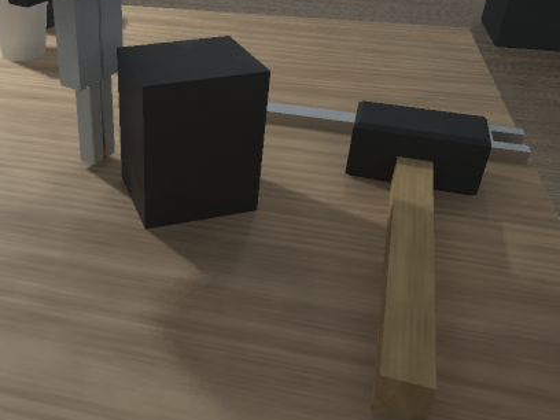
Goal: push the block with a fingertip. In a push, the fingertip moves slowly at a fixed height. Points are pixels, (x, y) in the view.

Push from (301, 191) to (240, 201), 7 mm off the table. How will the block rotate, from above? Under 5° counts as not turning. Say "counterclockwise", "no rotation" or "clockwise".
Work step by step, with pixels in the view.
In the view, it goes mostly left.
The center of mass is at (188, 130). Projected to the push's height, it's at (186, 184).
The push's line passes below the center of mass.
Pushing left, below the center of mass, turns it clockwise.
Answer: clockwise
